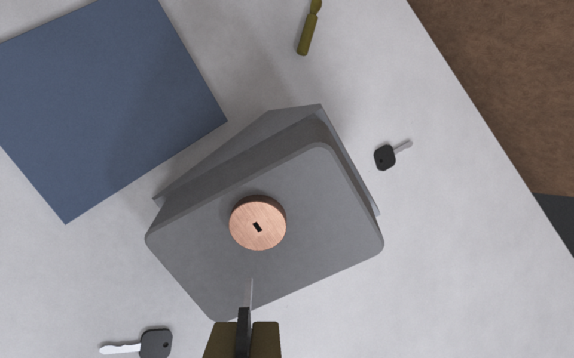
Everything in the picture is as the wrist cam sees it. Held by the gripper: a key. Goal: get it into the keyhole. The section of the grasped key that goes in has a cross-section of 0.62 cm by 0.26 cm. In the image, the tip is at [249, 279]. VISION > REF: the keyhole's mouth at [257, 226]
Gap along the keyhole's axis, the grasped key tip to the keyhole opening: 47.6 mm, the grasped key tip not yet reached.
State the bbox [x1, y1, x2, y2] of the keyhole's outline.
[252, 221, 262, 232]
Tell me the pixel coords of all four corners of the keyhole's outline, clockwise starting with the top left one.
[252, 223], [256, 221], [262, 230], [258, 232]
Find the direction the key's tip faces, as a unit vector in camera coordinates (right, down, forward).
[-0.04, -0.40, 0.92]
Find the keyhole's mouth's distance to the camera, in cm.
22.4 cm
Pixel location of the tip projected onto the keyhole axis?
[249, 283]
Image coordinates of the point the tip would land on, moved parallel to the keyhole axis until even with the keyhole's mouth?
[257, 223]
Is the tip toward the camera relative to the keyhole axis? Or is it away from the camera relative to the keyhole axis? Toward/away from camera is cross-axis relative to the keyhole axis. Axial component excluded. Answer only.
toward
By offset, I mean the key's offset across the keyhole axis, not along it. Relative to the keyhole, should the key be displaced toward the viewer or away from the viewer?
Away from the viewer
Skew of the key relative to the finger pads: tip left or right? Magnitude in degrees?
left, 3°
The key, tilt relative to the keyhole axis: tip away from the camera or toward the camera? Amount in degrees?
away, 2°
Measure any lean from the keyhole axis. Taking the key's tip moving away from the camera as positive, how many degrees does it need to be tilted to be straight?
-2°
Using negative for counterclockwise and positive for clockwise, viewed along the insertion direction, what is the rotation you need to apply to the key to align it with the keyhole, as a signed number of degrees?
-28°
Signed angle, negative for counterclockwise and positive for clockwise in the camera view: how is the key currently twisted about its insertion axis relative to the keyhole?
28°
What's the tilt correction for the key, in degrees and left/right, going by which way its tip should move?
3° right
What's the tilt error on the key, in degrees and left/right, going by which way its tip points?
3° left
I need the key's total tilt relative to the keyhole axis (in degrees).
3°
